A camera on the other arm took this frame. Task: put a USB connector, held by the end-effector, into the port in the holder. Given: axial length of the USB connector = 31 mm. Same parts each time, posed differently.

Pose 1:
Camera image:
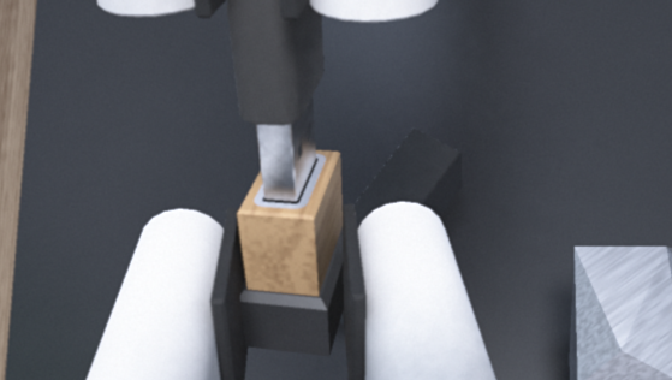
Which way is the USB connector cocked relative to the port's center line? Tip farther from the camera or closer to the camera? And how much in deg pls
0.0°

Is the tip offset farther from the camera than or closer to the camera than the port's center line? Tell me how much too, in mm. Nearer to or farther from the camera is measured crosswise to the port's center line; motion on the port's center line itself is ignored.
0 mm

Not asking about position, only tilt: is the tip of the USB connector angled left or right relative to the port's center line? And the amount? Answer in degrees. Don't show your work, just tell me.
0.0°

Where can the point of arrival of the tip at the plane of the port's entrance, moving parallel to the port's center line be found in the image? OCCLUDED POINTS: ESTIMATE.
[291, 179]

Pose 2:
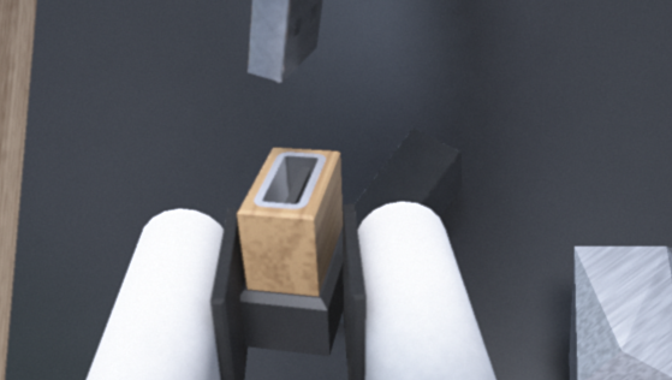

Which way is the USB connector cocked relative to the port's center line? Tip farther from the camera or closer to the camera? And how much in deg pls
farther, 3.2°

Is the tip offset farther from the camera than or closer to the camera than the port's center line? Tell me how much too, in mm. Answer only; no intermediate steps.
0 mm

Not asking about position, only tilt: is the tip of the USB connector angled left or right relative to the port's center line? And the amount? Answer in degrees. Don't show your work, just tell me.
left, 9.8°

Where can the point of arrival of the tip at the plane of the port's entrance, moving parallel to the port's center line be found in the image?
[293, 178]

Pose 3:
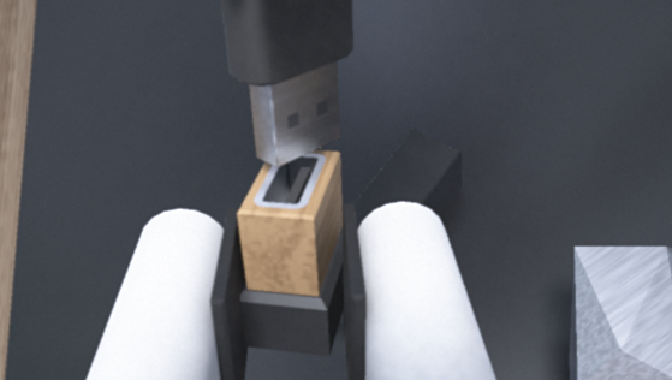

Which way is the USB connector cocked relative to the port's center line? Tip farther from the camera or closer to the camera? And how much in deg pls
closer, 2.2°

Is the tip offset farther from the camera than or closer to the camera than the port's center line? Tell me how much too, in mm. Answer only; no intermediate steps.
farther, 4 mm

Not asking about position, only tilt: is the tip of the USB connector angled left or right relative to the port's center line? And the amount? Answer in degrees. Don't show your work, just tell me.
left, 0.4°

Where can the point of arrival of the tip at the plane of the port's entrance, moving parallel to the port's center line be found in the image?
[300, 162]

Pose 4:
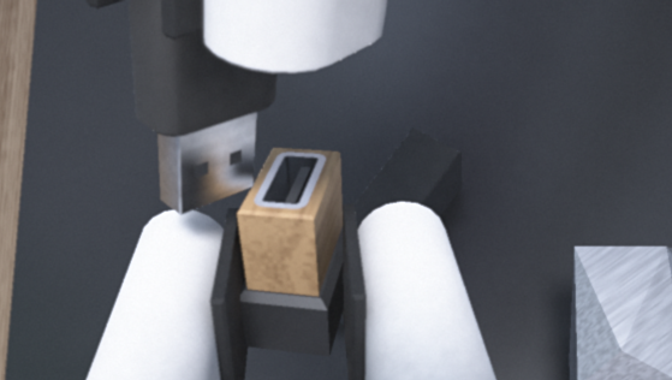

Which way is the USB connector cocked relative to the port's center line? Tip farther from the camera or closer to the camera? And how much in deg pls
farther, 2.5°

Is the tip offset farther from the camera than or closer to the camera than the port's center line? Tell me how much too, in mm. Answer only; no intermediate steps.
closer, 3 mm

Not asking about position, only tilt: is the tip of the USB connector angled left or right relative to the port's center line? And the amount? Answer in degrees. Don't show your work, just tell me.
left, 8.3°

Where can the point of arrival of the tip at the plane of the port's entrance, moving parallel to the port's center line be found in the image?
[209, 201]

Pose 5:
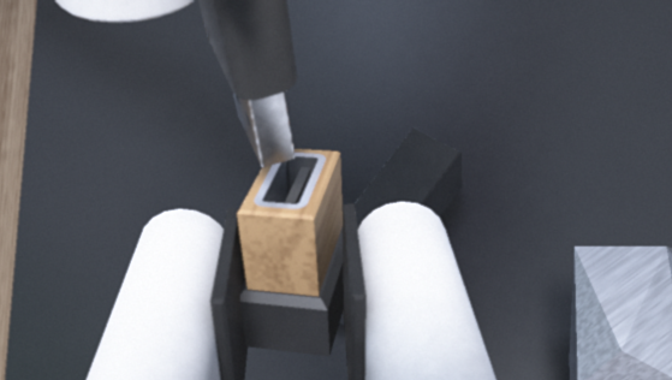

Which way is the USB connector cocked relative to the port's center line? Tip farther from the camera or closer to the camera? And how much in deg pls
farther, 11.8°

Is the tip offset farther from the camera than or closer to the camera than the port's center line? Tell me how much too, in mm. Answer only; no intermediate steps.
farther, 1 mm

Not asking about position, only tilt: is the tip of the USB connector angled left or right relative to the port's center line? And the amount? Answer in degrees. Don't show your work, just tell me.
right, 3.8°

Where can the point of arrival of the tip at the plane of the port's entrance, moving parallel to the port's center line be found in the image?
[270, 177]
